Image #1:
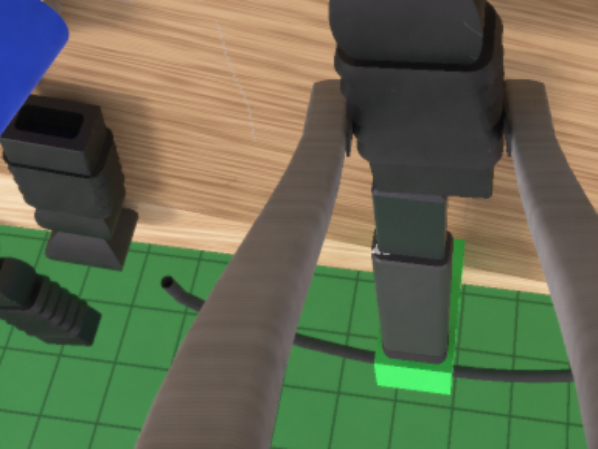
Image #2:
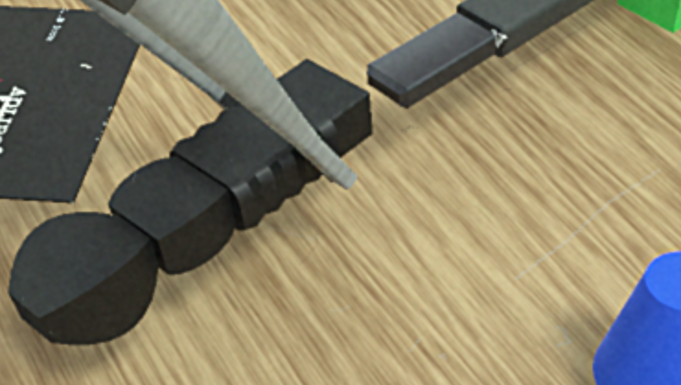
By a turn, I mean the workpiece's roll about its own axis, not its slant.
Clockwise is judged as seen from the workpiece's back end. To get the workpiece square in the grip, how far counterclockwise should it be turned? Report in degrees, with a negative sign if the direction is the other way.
+6
